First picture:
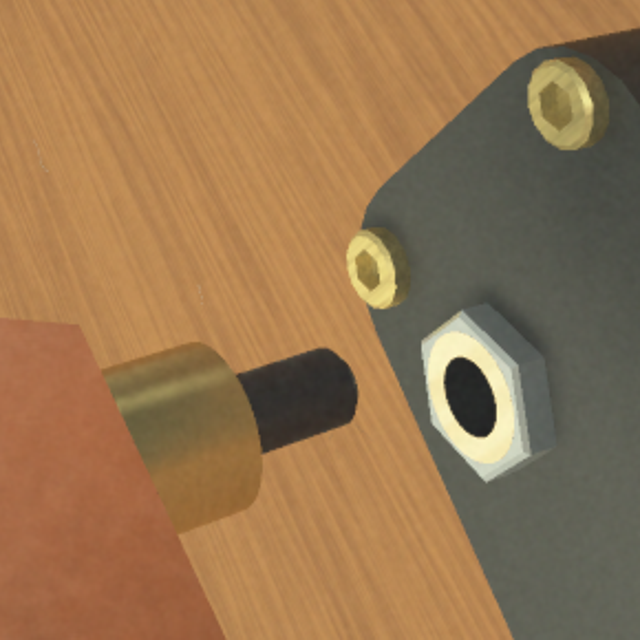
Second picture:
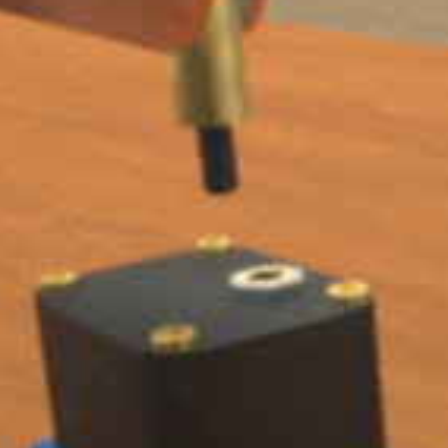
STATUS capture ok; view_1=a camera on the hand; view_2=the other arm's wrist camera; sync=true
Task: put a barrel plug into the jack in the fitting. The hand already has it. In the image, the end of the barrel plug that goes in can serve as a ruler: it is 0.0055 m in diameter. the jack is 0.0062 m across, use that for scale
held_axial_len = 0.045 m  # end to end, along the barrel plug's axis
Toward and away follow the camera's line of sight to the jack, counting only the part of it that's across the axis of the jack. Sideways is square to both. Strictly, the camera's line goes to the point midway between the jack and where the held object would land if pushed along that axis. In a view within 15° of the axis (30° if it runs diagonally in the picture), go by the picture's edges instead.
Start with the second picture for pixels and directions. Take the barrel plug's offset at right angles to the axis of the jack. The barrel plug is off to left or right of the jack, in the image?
Left
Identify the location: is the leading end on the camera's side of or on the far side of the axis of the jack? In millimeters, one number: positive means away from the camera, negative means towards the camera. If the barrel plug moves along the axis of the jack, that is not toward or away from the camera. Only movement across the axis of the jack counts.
-5.4
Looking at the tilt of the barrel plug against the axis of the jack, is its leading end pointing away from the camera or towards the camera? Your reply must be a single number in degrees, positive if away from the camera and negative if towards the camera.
-1.5
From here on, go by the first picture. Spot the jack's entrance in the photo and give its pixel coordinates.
[470, 397]
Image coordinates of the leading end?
[341, 382]
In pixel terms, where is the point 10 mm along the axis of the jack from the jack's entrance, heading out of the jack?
[367, 429]
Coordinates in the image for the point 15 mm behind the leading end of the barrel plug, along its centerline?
[164, 442]
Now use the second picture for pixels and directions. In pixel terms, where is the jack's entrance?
[265, 276]
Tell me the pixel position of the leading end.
[221, 192]
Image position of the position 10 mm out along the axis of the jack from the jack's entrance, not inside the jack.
[259, 215]
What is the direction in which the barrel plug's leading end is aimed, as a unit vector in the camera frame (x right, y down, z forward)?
[0.10, 0.96, 0.26]
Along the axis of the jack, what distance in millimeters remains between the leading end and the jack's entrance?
15.3 mm
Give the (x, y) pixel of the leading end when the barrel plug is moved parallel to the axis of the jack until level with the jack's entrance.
[232, 288]
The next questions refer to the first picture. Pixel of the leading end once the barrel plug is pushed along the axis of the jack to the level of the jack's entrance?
[504, 334]
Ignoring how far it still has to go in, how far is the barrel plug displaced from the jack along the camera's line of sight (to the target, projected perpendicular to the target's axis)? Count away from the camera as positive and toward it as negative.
-6.8 mm
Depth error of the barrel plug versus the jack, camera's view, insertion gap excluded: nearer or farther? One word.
nearer
